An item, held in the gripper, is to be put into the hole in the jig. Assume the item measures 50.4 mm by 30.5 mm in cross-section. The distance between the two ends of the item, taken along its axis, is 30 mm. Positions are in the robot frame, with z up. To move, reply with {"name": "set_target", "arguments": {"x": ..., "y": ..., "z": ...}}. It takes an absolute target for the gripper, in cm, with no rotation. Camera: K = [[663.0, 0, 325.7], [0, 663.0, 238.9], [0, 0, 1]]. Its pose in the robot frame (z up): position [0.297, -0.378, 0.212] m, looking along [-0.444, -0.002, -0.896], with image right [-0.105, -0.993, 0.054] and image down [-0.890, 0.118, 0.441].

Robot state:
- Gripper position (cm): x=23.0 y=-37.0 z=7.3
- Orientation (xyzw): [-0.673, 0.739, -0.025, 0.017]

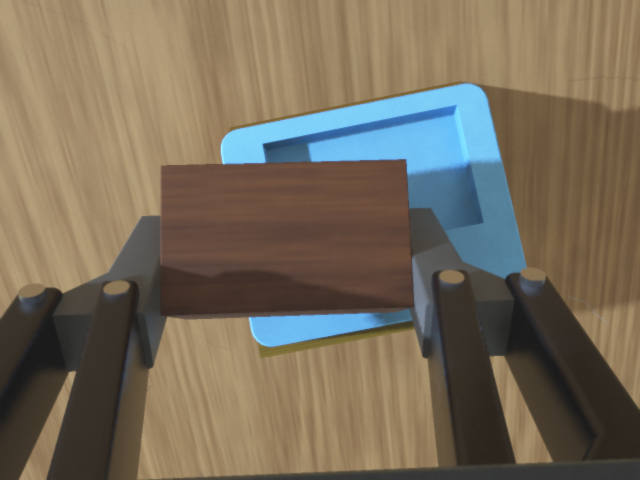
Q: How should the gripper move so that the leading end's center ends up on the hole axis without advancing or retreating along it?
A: {"name": "set_target", "arguments": {"x": 24.4, "y": -39.2, "z": 6.5}}

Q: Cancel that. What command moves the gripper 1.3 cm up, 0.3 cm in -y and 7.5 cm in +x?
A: {"name": "set_target", "arguments": {"x": 30.5, "y": -37.3, "z": 8.6}}
